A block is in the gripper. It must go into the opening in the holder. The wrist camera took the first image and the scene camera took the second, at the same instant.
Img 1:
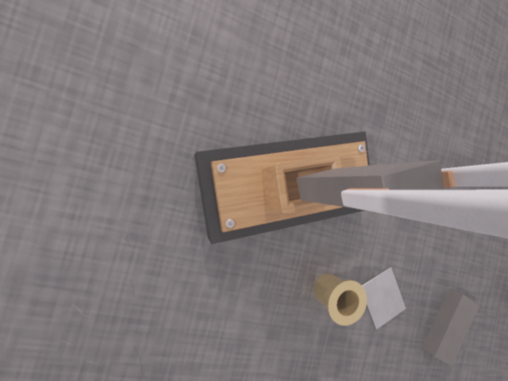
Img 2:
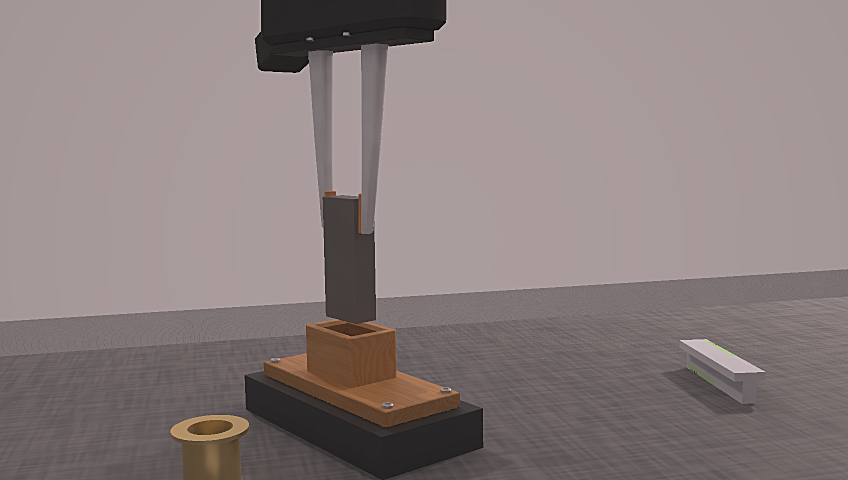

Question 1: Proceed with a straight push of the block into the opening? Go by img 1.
Not yet. Roll the block 4 deg clockwise, as seen from its tail end. Then push it straight in.
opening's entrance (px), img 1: (312, 183)
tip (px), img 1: (318, 183)
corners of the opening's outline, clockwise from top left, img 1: (286, 172), (333, 164), (337, 194), (290, 203)
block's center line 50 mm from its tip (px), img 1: (375, 185)
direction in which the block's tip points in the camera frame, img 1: [-0.28, -0.03, 0.96]
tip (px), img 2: (350, 318)
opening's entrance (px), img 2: (350, 327)
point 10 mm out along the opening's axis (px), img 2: (349, 310)
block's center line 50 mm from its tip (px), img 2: (348, 233)
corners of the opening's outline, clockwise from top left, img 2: (319, 324), (348, 319), (382, 329), (352, 335)
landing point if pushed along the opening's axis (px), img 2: (350, 327)
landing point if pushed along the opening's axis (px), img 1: (314, 183)
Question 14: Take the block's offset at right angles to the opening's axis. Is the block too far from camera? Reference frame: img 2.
No
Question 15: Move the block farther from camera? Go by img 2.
Yes
